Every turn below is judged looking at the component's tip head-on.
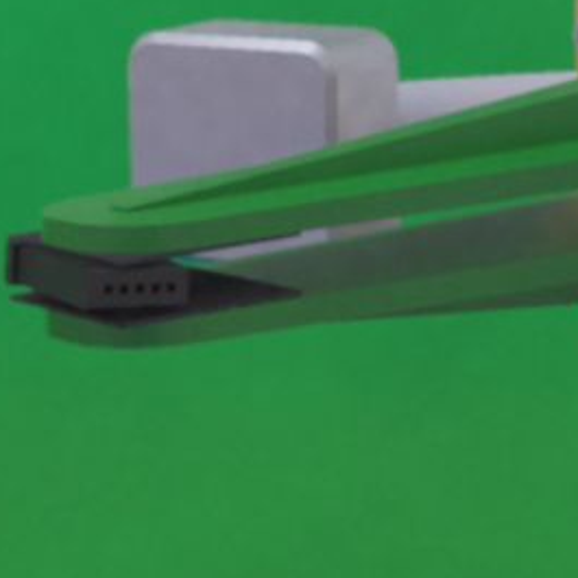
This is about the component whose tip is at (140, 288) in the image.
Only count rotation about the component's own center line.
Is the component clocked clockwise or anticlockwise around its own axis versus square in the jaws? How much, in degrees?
clockwise, 5°
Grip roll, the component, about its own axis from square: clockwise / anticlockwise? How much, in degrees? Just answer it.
clockwise, 5°
